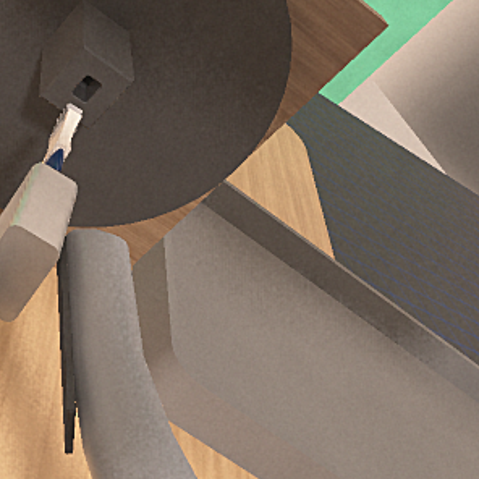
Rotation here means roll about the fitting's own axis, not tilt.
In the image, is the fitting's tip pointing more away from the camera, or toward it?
Away
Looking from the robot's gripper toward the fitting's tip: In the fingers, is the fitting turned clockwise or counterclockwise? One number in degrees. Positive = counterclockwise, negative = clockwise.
-30
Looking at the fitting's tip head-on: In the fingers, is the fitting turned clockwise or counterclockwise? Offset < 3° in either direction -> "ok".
Counterclockwise
